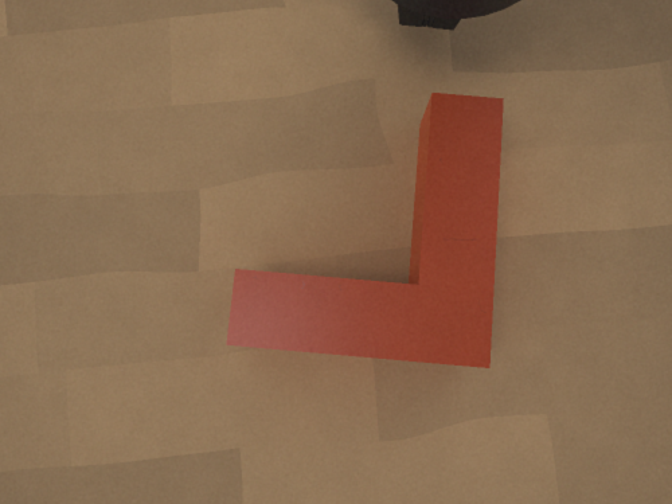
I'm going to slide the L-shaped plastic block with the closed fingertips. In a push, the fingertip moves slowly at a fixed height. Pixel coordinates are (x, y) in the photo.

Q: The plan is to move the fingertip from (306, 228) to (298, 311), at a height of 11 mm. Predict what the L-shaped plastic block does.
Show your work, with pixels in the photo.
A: In the photo, it goes mostly down.
The center of mass is at (401, 264).
The push's line passes left of the center of mass.
Pushing down, left of the center of mass, turns it counterclockwise.
Answer: It slides, and turns counterclockwise by about 15° (seen from above).
